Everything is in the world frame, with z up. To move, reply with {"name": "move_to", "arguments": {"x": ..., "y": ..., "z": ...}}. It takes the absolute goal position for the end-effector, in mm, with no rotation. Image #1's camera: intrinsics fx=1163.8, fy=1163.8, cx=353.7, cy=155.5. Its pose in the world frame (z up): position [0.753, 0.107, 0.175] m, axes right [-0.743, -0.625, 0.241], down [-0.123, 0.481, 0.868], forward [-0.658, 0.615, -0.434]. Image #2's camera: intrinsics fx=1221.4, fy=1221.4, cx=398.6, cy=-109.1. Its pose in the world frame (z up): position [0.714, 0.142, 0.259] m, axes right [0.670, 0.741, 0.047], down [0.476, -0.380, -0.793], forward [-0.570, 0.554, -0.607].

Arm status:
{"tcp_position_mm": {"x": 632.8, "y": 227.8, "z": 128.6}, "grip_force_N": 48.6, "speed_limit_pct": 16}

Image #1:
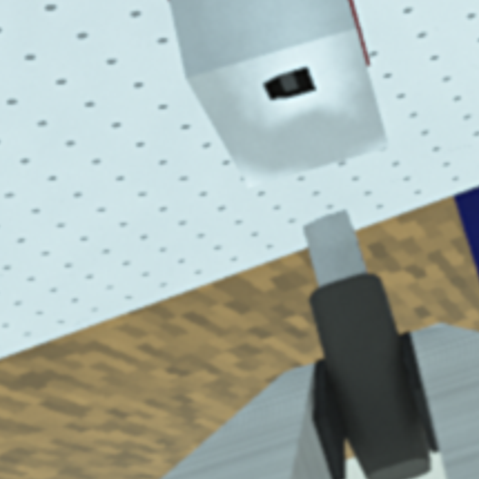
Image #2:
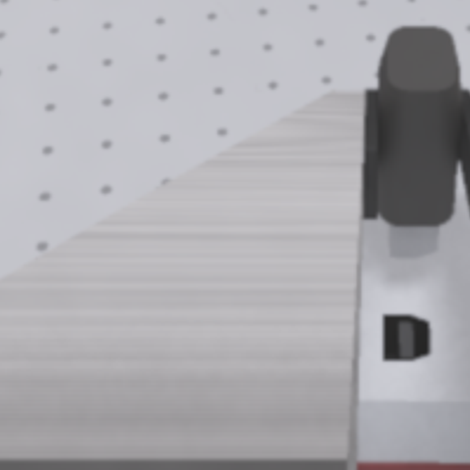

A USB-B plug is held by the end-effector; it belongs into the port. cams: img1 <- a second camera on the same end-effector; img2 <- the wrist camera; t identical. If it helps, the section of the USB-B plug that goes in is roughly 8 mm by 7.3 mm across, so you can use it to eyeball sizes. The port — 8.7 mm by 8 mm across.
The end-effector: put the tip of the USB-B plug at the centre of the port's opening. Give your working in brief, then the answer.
Now at {"x": 632.8, "y": 227.8, "z": 128.6}
Move by {"x": 0.8, "y": -0.3, "z": -25.8}
x: 632.8 + 0.8 = 633.6
y: 227.8 - 0.3 = 227.5
z: 128.6 - 25.8 = 102.8
So: {"name": "move_to", "arguments": {"x": 633.6, "y": 227.5, "z": 102.8}}
